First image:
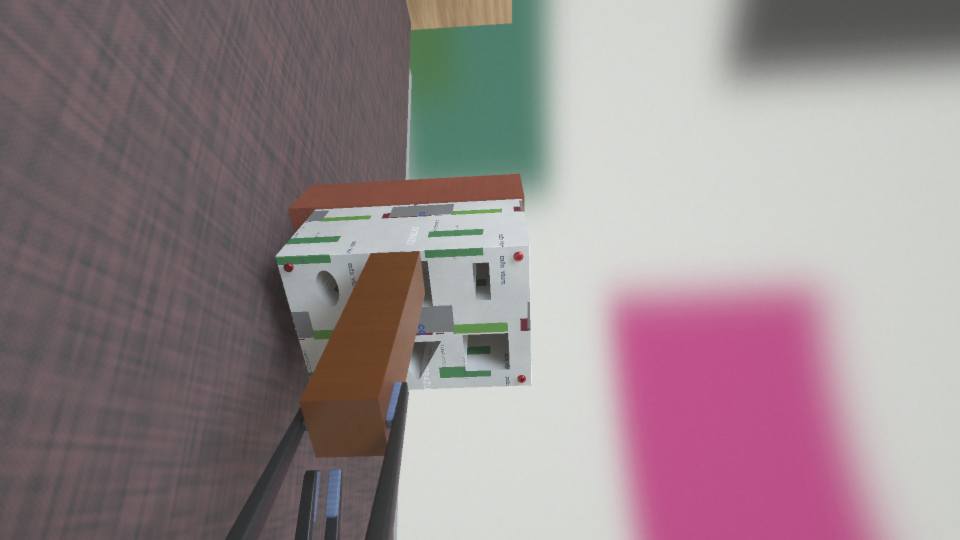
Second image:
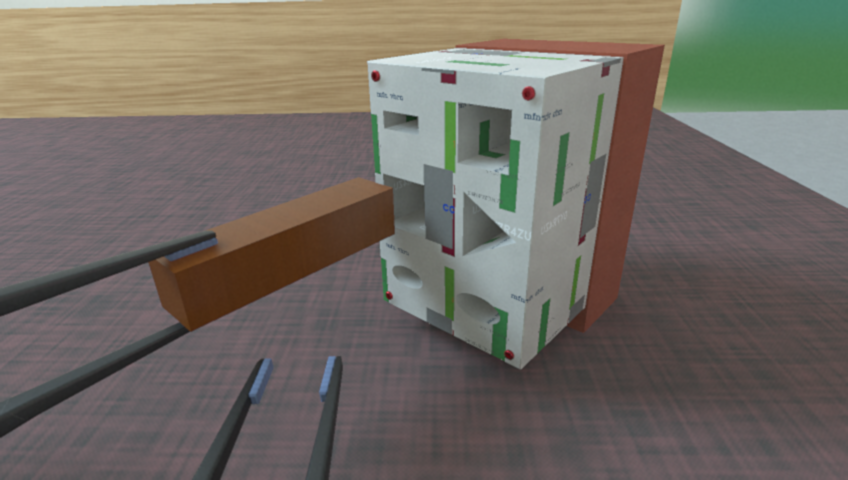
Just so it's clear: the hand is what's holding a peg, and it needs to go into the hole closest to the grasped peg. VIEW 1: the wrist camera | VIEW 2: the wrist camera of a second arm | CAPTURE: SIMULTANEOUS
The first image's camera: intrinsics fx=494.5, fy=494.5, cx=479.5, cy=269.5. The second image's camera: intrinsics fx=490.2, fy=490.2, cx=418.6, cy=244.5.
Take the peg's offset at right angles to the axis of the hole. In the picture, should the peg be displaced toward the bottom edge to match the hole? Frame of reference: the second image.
Yes
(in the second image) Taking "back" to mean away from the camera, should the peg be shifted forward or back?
forward
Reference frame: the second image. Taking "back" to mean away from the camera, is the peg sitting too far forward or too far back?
too far back
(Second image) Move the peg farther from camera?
No
